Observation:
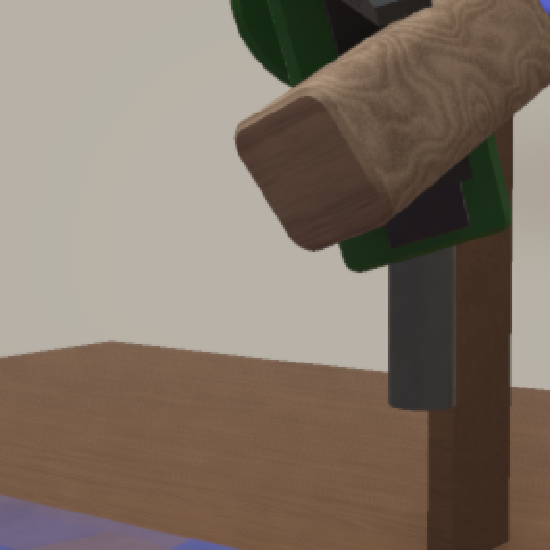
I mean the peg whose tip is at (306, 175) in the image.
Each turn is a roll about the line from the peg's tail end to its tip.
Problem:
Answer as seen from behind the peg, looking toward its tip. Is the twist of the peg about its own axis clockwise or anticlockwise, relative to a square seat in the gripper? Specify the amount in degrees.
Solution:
Clockwise, 20 degrees
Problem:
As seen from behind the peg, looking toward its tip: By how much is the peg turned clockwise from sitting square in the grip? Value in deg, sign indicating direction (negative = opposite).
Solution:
20
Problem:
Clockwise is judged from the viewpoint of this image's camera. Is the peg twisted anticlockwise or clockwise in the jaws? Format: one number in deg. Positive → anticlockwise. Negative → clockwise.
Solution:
20
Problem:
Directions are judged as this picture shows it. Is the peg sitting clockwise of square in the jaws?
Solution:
No
